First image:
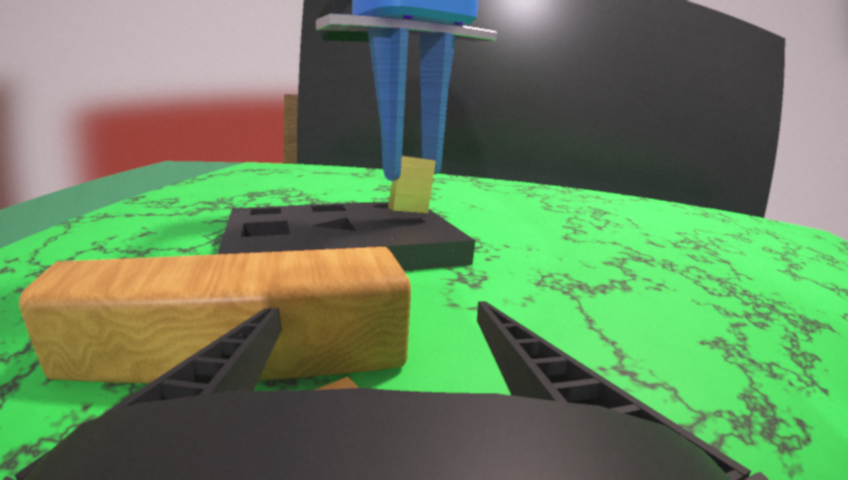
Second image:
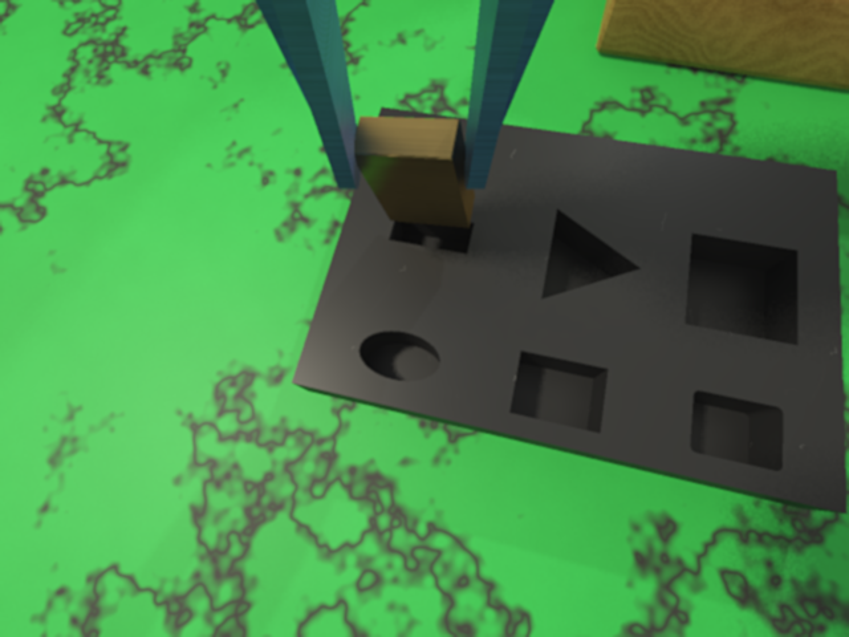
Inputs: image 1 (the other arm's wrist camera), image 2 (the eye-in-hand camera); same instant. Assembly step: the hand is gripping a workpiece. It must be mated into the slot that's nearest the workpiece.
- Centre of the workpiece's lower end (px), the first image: (408, 210)
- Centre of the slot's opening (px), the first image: (405, 221)
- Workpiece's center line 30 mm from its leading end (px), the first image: (414, 163)
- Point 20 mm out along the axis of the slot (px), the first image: (407, 190)
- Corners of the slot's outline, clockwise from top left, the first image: (385, 219), (420, 218), (426, 222), (390, 224)
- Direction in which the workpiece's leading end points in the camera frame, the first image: [-0.13, 0.97, 0.20]
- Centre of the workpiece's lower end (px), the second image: (432, 208)
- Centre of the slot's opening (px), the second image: (431, 231)
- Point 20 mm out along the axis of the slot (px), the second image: (426, 193)
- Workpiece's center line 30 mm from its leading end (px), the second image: (407, 145)
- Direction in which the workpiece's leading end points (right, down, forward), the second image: [0.20, 0.25, 0.95]
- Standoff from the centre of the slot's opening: 7.6 mm
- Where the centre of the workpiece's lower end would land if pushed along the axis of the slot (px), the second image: (433, 222)
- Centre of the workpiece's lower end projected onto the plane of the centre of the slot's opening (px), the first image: (407, 222)
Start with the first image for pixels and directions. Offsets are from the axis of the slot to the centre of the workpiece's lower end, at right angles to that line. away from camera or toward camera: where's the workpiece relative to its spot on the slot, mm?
toward camera, 3.0 mm
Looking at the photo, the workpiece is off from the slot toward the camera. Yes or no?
Yes
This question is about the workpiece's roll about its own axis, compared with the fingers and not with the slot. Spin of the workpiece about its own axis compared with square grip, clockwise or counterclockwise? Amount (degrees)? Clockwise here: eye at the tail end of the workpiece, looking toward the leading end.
Clockwise, 11.1 degrees
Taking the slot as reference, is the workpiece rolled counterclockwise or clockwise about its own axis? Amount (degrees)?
Counterclockwise, 1.9 degrees
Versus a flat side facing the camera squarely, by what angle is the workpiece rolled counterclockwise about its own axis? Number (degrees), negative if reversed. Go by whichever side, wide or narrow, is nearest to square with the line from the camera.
22.8
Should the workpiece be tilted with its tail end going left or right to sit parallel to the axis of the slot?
Left
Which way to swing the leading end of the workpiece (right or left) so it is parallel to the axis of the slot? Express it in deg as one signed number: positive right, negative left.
4.3
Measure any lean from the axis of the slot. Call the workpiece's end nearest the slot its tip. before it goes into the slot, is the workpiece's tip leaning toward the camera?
yes
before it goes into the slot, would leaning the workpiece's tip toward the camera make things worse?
yes
